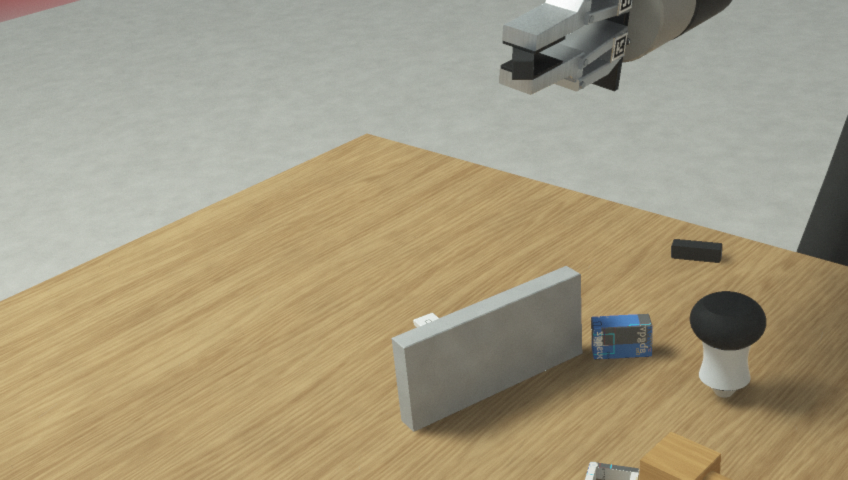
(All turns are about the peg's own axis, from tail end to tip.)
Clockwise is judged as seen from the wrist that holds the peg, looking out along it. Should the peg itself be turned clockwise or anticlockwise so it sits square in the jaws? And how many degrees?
4° anticlockwise

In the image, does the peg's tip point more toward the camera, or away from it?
toward
